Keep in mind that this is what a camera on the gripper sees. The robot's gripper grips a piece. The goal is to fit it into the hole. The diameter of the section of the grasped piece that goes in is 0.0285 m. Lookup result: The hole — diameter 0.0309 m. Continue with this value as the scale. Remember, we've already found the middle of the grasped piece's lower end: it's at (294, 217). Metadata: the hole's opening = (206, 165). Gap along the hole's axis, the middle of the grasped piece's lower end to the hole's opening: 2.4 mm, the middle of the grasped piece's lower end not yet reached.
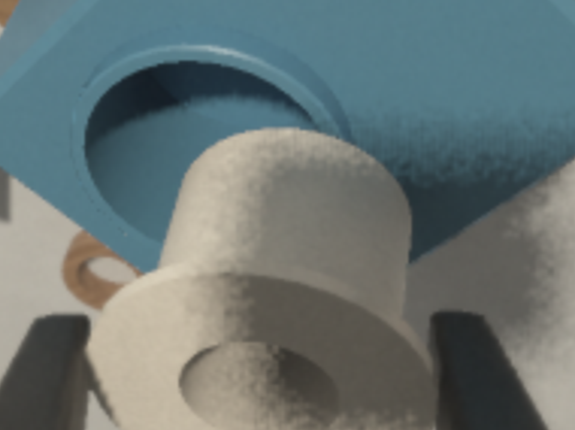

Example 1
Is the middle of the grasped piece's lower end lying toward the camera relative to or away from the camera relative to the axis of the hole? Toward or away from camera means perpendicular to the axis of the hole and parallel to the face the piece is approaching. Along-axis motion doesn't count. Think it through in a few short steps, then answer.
Leading end at (294, 217), hole at (206, 165)
Gap along the axis ≈ 2.4 mm
Pushed straight in, it lands at (297, 204)
Its miss has a component of 15.7 px away from the camera
Scale that way ≈ 6.13 px/mm
Offset = 15.7 / 6.13 = 2.6 mm
Answer: away

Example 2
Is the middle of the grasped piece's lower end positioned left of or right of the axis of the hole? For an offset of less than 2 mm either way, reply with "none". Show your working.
Leading end at (294, 217), hole at (206, 165)
Gap along the axis ≈ 2.4 mm
Pushed straight in, it lands at (297, 204)
Its miss has a component of 97.2 px right
Scale that way ≈ 8.21 px/mm
Offset = 97.2 / 8.21 = 11.8 mm
Answer: right

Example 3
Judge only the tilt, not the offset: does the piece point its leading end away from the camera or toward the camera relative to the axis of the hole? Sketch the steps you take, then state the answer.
If it were straight, the piece would be seen about 43° from end-on
It's seen about 46° from end-on
Its tail end leans 46 - 43 = 3° away from the camera, so its leading end points toward the camera
Answer: toward

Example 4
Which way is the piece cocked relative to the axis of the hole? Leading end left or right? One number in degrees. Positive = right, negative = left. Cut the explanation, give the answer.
-1
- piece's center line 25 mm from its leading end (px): (262, 378)
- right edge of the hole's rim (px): (329, 196)
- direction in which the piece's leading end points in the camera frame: [0.15, -0.67, 0.73]
